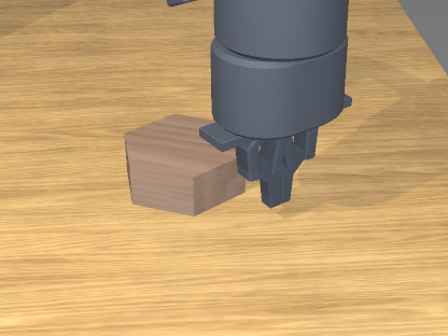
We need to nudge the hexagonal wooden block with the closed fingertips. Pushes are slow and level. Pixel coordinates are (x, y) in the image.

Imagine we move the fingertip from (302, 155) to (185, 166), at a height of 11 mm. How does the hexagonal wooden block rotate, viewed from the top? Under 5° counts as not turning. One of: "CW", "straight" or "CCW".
straight
